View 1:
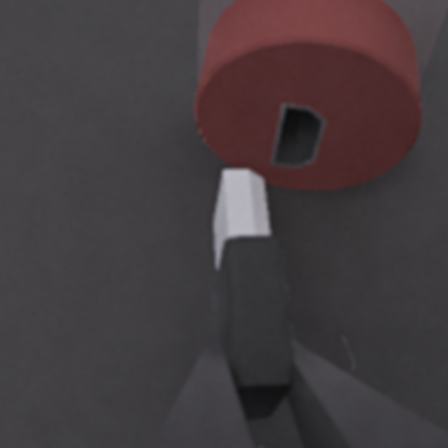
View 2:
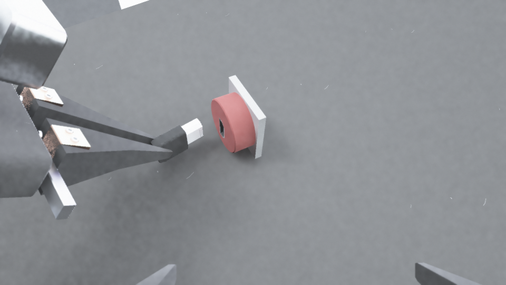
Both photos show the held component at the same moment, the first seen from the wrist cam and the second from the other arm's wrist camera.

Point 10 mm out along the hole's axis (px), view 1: x=295, y=172
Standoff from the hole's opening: 0.0173 m
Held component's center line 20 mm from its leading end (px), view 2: x=182, y=138
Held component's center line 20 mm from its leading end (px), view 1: x=245, y=276
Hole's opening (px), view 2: x=221, y=129
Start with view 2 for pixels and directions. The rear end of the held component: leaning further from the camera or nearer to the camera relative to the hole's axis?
Nearer
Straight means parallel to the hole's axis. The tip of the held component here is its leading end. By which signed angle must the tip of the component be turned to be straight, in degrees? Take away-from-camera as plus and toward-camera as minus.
-8°
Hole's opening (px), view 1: x=298, y=138
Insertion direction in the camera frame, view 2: [0.88, -0.35, 0.32]
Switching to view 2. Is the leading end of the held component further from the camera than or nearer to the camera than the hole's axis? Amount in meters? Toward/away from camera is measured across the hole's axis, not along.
0.0093 m further
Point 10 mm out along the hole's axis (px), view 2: x=212, y=132
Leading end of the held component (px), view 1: x=238, y=197
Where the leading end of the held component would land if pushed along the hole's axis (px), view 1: x=247, y=138
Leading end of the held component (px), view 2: x=200, y=128
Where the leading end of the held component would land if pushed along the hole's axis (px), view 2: x=216, y=122
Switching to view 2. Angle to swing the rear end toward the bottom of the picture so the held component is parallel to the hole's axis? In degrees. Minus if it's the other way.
-9
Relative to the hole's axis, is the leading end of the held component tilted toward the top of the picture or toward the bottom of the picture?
Up
